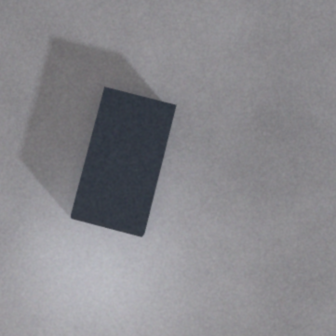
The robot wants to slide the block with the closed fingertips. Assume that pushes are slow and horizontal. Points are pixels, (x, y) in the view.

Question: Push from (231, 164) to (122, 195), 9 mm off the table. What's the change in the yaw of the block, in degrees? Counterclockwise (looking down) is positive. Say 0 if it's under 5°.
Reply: -32
